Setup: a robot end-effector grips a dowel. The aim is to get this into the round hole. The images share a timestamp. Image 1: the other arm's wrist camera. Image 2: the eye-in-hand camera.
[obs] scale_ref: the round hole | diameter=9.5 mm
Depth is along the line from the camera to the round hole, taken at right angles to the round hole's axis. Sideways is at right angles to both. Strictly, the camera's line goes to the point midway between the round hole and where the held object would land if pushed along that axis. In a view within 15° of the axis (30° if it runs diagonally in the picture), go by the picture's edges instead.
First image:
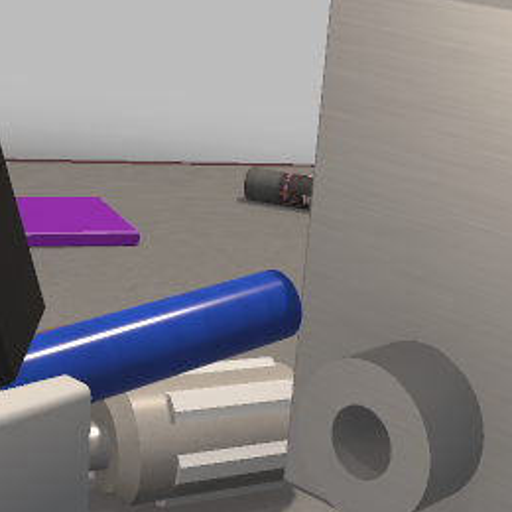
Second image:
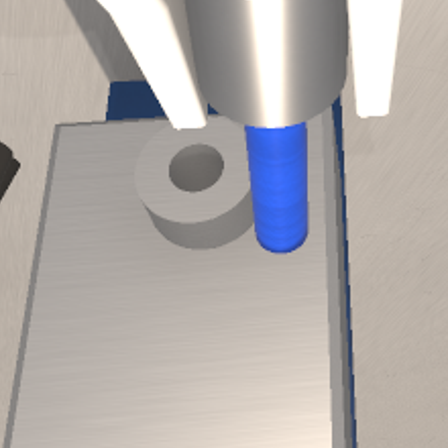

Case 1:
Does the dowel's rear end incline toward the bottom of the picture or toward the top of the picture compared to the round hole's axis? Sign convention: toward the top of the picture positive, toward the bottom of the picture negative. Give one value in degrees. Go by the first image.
-3
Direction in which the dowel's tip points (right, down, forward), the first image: [0.68, -0.28, 0.68]
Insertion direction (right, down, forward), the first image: [0.61, -0.21, 0.77]
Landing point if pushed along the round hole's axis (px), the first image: (282, 303)
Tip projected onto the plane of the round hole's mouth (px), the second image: (282, 232)
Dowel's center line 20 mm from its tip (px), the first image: (141, 345)
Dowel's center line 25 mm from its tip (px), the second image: (276, 141)
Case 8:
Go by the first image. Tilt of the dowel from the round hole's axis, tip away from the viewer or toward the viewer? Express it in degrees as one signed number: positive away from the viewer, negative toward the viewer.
-7
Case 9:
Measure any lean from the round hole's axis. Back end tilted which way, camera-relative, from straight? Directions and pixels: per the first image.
Away from the camera.
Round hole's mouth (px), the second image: (196, 167)
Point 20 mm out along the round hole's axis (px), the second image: (171, 106)
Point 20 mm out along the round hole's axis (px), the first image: (240, 490)
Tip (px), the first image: (278, 303)
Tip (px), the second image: (281, 230)
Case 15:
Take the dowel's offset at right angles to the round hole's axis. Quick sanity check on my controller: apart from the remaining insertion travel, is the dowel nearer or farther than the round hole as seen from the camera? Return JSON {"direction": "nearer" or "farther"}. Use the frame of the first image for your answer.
{"direction": "farther"}
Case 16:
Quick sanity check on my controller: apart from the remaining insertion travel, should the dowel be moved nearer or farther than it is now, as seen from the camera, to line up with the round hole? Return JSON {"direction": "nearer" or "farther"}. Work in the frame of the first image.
{"direction": "nearer"}
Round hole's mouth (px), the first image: (360, 442)
